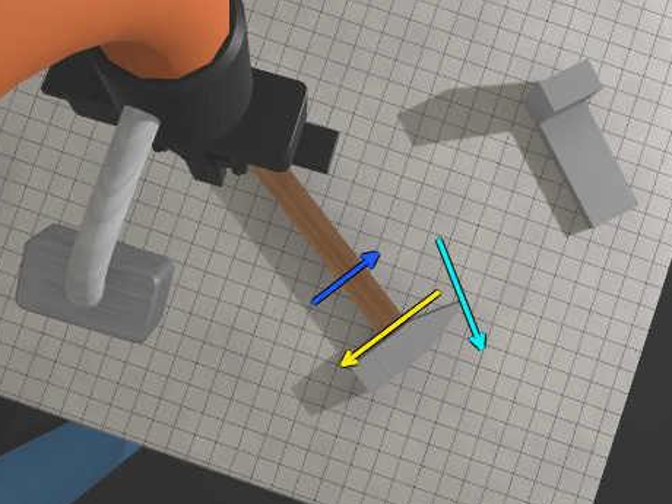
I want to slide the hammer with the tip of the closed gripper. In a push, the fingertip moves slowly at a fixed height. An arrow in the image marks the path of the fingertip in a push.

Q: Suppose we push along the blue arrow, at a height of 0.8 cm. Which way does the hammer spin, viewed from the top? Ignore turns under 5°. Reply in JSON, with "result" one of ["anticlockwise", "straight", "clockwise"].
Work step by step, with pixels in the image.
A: The push goes from (314, 302) to (376, 254).
In the image, it goes mostly right.
The center of mass is at (391, 333).
The push's line passes above the center of mass.
Pushing right, above the center of mass, turns it clockwise.
Answer: {"result": "clockwise"}
